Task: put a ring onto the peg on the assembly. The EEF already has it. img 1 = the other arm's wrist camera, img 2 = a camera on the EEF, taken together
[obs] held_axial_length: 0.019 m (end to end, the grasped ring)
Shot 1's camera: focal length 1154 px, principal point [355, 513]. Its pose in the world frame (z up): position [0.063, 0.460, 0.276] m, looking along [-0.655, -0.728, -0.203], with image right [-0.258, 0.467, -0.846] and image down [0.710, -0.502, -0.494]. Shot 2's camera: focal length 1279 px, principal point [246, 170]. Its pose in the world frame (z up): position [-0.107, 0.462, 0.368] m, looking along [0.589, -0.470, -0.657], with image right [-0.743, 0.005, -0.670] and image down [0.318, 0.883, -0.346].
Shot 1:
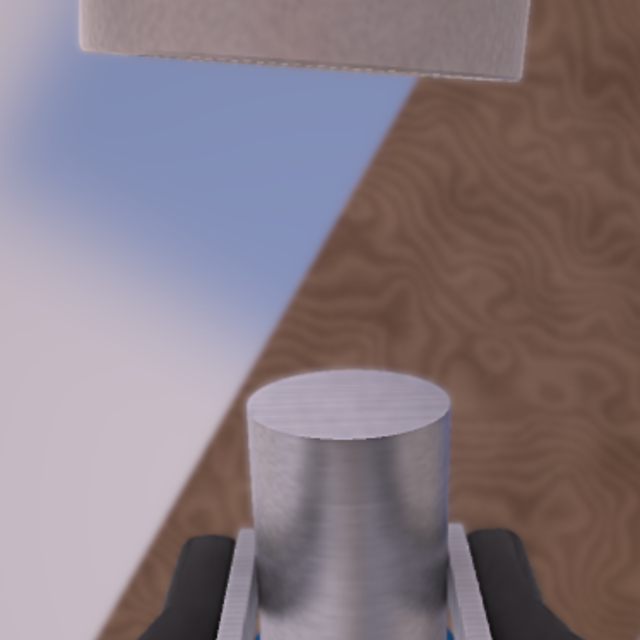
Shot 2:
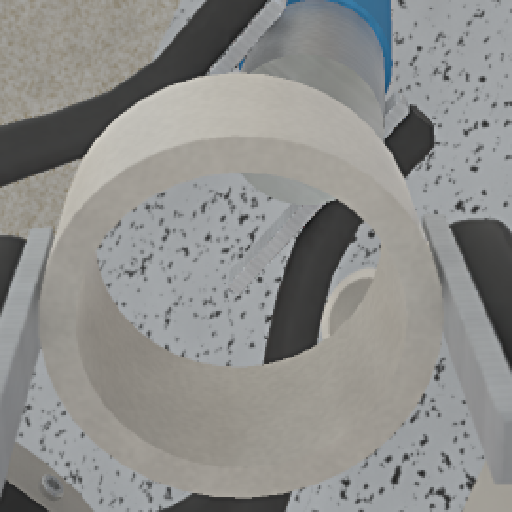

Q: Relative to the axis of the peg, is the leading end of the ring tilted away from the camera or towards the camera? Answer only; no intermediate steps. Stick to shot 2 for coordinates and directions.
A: Away

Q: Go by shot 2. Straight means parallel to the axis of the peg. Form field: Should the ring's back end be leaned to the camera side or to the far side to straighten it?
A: The back end should be leaned 2° to the far side.

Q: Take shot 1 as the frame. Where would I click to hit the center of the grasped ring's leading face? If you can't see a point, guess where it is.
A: [303, 67]

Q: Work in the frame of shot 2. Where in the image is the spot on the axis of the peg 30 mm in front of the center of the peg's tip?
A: [287, 228]

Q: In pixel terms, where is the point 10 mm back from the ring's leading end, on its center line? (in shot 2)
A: [240, 282]

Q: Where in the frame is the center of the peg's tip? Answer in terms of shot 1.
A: [348, 401]

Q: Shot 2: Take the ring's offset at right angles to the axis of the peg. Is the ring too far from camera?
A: Yes

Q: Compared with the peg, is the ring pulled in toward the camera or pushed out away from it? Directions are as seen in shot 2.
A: Pushed out

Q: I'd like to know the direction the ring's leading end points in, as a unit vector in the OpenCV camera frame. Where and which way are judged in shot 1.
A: [-0.06, 0.93, 0.35]

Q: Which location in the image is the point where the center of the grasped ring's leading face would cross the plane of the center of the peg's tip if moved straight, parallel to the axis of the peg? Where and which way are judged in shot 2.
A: [264, 138]

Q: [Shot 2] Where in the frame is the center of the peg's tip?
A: [304, 131]

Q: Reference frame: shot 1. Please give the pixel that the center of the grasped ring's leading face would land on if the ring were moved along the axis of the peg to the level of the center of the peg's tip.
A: [315, 416]

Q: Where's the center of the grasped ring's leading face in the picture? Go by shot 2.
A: [238, 240]

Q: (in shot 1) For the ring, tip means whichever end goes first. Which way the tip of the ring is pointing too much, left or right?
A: It points too much to the left.

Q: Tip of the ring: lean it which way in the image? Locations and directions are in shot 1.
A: Right

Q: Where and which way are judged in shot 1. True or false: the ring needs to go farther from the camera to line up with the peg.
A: True

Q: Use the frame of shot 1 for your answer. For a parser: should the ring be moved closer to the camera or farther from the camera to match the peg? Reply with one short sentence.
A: It should be moved farther from the camera.
